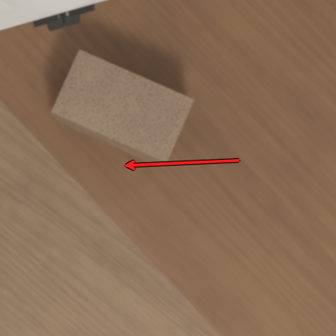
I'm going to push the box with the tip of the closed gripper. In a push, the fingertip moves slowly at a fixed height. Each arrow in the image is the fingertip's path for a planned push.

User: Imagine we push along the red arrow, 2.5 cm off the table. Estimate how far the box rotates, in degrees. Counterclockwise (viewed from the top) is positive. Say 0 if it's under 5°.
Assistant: -34
